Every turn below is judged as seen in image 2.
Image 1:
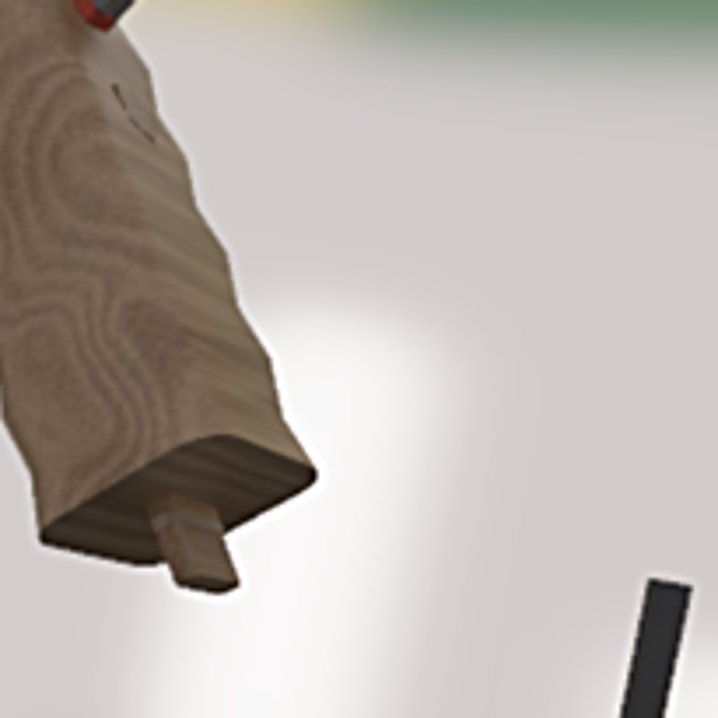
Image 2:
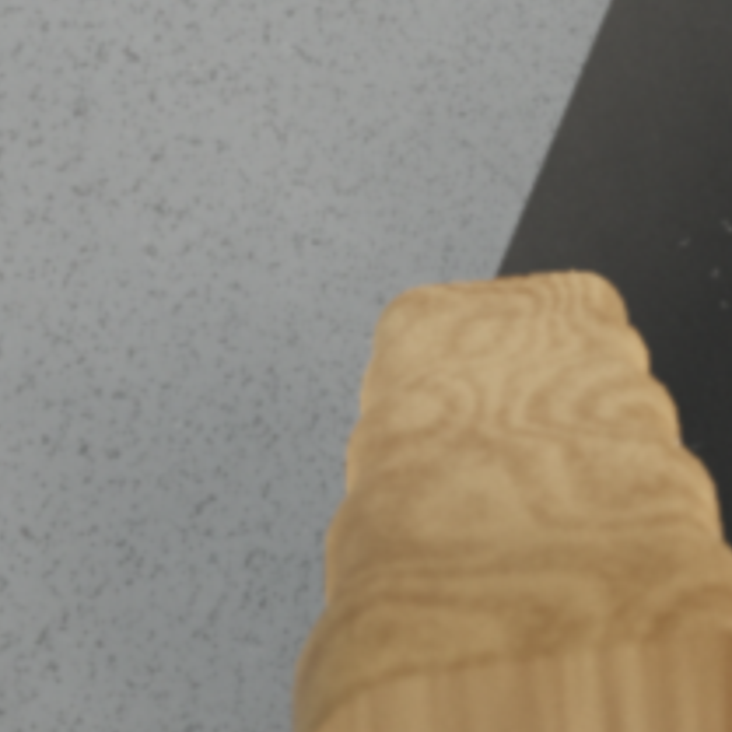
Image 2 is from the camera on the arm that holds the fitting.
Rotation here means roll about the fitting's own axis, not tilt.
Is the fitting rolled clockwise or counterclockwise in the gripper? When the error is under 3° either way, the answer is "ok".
counterclockwise
